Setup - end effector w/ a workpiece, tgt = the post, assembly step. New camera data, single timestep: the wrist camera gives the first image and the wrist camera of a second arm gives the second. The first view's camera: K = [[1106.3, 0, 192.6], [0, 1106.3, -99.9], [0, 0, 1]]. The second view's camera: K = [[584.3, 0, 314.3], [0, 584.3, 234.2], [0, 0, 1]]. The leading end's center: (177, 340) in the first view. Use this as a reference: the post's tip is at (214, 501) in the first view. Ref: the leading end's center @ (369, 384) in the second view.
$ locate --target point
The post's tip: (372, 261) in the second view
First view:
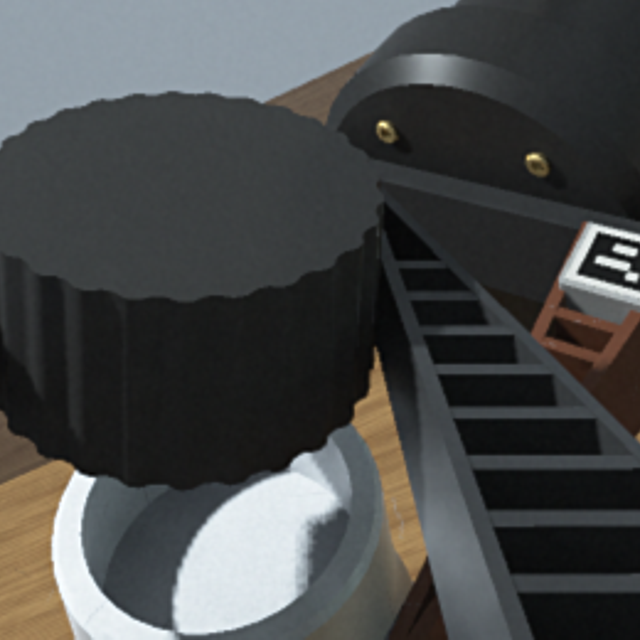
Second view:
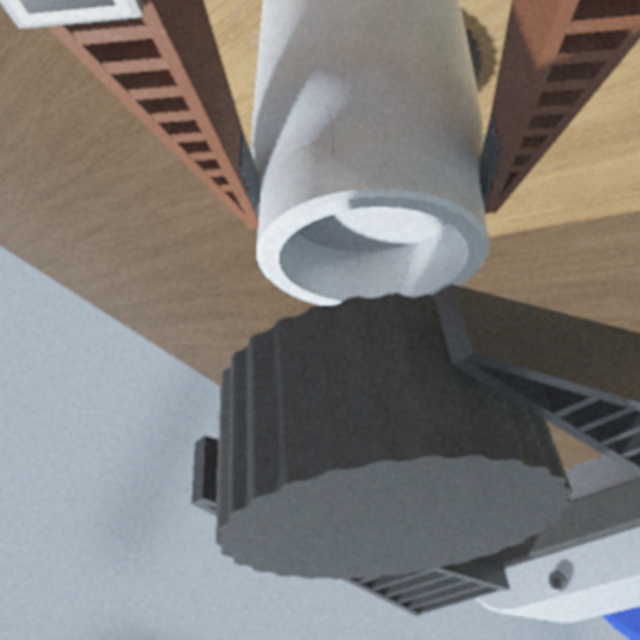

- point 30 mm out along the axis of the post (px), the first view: (176, 346)
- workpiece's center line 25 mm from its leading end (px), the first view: (178, 188)
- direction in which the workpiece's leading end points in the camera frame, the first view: [-0.01, 0.97, 0.26]
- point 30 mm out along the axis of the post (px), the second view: (378, 394)
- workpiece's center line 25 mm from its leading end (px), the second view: (391, 519)
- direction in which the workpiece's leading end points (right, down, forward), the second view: [-0.08, -0.72, 0.69]
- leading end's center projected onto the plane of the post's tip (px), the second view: (363, 257)
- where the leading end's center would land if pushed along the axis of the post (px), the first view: (214, 486)
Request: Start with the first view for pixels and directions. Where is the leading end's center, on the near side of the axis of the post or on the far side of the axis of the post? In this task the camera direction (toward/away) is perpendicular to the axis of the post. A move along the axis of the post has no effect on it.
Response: far side
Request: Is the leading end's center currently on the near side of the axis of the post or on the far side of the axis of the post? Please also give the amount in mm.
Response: far side, 3 mm
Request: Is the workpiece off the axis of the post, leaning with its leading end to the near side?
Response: yes
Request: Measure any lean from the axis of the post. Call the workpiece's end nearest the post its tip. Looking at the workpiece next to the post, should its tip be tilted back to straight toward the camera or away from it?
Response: Its tip should be tilted back away from the camera.
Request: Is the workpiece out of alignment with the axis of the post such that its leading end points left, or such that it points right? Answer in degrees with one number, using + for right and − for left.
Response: -12
